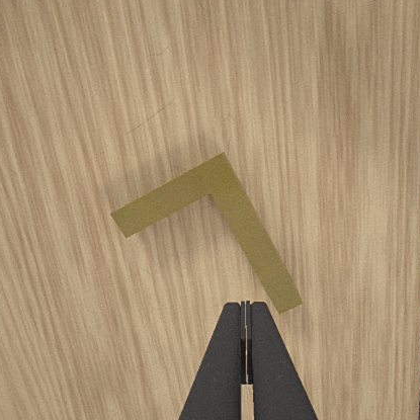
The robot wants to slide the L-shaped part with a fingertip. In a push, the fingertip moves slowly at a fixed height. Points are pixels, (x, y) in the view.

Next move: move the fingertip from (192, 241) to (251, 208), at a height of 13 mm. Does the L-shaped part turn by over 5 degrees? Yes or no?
No

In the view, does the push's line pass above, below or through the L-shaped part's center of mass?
Through it

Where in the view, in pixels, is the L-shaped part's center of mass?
(221, 223)
